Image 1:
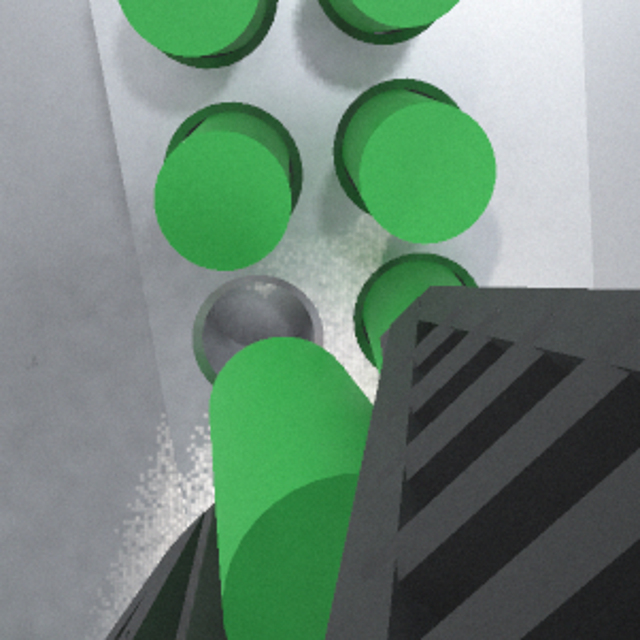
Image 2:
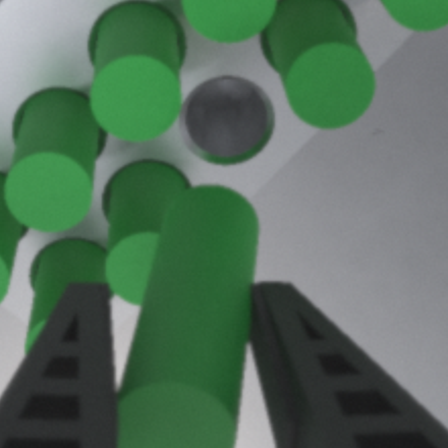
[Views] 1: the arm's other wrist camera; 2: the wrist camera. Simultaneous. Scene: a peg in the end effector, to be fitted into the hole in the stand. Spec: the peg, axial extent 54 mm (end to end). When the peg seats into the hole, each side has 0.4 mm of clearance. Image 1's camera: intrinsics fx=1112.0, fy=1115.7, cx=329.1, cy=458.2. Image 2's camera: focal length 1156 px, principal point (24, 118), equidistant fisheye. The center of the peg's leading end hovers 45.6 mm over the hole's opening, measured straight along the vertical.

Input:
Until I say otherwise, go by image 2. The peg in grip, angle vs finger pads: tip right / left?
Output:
Right
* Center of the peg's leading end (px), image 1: (283, 410)
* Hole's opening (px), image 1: (258, 340)
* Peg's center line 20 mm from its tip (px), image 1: (301, 457)
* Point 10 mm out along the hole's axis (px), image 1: (257, 358)
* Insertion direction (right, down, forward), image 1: [-0.04, -0.35, 0.94]
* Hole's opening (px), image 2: (227, 121)
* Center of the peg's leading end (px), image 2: (211, 227)
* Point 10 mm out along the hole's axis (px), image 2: (230, 141)
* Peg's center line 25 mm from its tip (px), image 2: (196, 308)
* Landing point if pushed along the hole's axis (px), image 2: (199, 121)
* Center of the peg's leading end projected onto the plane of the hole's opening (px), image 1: (283, 312)
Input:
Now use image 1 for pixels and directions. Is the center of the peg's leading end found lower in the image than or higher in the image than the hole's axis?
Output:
Higher
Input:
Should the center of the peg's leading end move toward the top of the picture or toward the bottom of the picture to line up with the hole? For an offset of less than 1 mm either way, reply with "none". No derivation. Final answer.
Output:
Down
